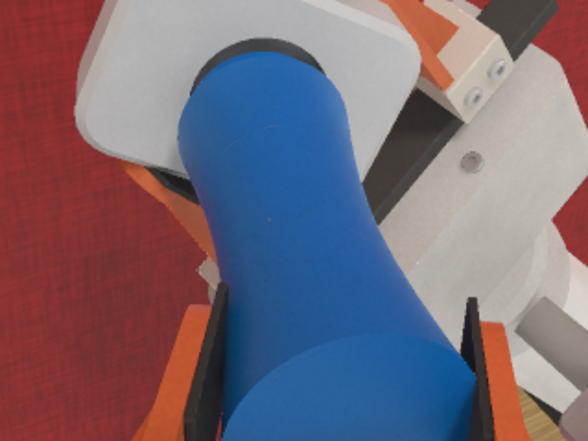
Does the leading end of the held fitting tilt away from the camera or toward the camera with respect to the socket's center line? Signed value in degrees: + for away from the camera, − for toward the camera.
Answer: -1
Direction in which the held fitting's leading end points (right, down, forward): [-0.25, -0.47, 0.85]
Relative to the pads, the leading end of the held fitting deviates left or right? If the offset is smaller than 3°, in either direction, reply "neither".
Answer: Left
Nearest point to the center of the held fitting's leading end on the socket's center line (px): (261, 106)
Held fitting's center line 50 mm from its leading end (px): (318, 314)
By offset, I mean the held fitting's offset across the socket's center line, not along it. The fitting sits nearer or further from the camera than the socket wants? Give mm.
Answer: Further, 0.9 mm.
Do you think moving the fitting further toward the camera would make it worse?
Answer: No
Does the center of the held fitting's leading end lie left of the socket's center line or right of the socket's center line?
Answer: Left
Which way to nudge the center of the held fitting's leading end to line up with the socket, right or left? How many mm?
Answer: Right, 0.8 mm
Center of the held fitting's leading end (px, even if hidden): (258, 113)
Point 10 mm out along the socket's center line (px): (270, 132)
